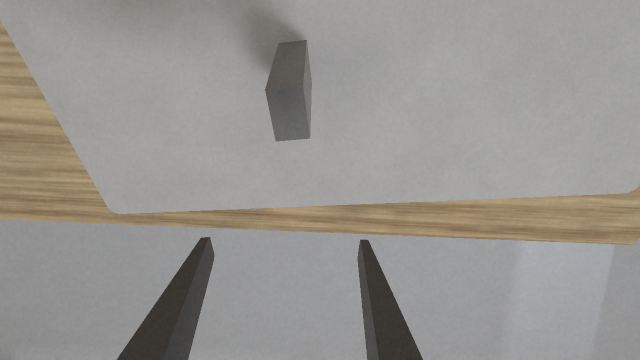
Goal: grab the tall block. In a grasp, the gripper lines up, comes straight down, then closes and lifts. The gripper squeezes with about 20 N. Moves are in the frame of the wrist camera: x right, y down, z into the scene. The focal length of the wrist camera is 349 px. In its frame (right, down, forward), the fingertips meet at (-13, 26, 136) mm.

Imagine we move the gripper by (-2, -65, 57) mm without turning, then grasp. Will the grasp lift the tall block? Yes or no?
Yes
